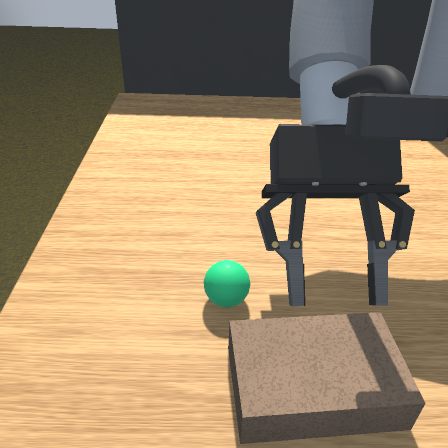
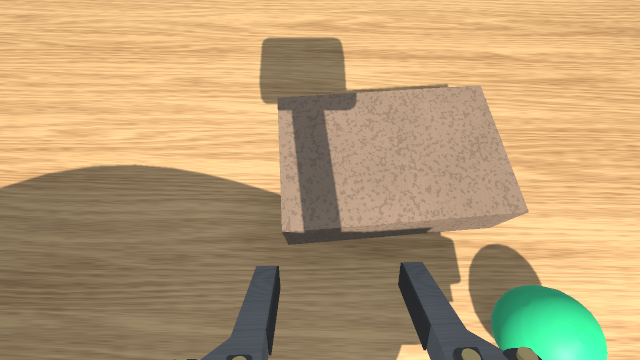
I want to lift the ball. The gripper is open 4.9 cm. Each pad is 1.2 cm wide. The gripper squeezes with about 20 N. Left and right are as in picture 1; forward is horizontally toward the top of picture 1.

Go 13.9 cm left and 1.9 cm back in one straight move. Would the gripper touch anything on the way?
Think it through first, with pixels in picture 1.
Path of the gripper's tip: (338, 305) to (136, 323)
Height above the table: 1.8 cm to 1.7 cm
After 3.3 cm, a finger hits the ball at (242, 282).
Answer: Yes.
